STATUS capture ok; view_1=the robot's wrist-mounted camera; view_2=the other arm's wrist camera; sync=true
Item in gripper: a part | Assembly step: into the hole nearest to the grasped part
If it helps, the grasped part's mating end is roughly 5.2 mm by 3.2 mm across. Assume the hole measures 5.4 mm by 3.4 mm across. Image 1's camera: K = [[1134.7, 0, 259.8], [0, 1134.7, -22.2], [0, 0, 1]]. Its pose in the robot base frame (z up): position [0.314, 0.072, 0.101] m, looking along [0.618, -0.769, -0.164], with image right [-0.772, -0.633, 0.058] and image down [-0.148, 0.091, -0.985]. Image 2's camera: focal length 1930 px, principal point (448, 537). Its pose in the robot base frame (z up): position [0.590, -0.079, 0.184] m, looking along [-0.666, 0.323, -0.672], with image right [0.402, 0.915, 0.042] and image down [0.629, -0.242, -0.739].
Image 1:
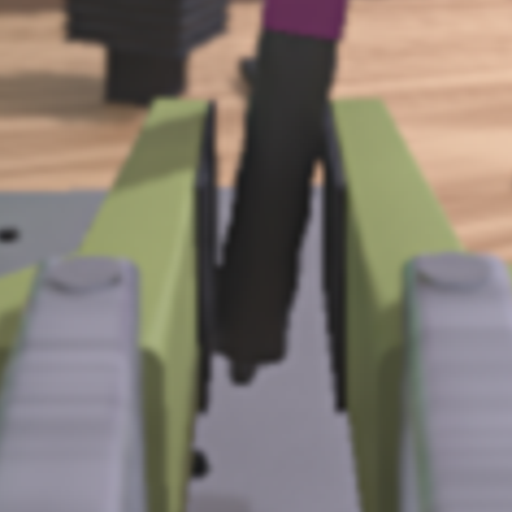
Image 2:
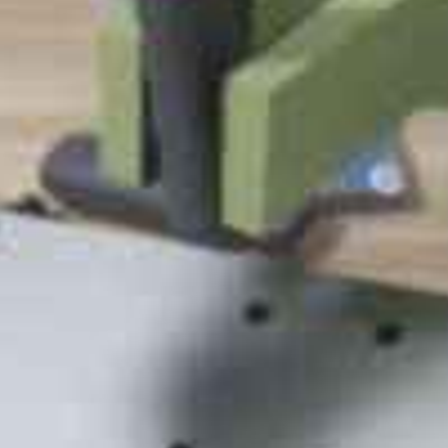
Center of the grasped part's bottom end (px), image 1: (240, 378)
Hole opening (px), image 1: (190, 463)
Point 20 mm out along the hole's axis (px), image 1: (199, 285)
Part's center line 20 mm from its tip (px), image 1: (270, 198)
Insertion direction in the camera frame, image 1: [-0.06, 0.98, 0.16]
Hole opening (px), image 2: (259, 311)
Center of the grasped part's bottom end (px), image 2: (223, 245)
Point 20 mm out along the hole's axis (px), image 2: (255, 183)
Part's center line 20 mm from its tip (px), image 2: (202, 108)
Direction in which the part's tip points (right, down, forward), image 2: [0.06, 0.76, 0.65]
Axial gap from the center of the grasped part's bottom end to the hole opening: 9.5 mm
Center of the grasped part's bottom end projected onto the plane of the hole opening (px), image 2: (225, 304)
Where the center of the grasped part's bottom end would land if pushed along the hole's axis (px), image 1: (235, 461)

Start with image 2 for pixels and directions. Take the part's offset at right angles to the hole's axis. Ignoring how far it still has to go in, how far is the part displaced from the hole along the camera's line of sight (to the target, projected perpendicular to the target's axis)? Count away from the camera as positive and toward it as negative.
+1.8 mm

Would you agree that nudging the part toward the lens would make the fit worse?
No

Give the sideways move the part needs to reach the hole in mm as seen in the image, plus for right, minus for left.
+4.5 mm

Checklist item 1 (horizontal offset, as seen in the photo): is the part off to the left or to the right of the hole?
Left

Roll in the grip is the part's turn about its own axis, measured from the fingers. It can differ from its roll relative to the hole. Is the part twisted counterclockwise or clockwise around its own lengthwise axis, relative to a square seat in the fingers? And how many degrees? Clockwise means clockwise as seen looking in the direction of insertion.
Hard to tell from this view: somewhere between 19° clockwise and 11° counterclockwise. A closer look or another angle would help.

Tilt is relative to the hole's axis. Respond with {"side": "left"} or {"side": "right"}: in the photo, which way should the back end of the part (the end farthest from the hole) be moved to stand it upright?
{"side": "right"}

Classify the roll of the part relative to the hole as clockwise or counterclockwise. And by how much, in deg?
Can't tell exactly from this view: somewhere between 18° clockwise and 12° counterclockwise. I'd look again from closer, or from another side.
